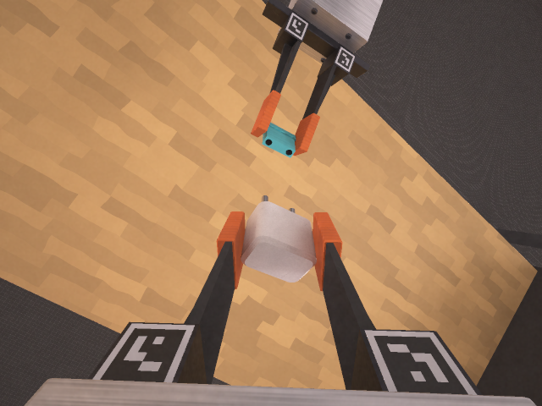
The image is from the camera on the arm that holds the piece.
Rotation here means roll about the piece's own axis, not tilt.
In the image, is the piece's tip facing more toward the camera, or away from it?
away

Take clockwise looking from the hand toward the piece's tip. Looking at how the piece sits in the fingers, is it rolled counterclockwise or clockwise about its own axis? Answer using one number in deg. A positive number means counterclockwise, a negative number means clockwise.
-29.9

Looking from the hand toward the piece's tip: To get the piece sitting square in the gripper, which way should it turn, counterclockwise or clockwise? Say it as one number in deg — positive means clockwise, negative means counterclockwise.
-29.9
